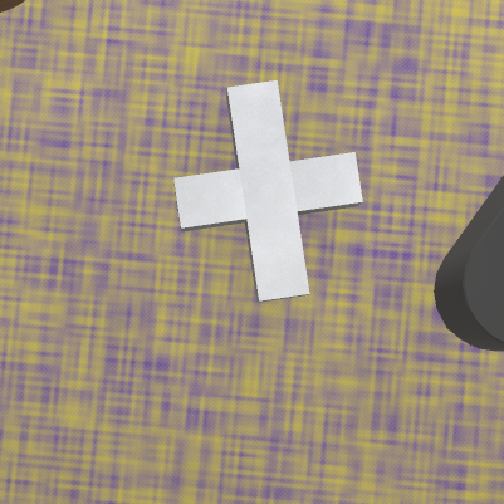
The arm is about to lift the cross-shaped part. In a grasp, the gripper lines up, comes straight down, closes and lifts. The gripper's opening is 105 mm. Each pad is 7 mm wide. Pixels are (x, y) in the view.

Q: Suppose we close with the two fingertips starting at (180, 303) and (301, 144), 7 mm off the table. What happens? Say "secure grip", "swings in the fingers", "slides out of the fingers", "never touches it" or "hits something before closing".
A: secure grip
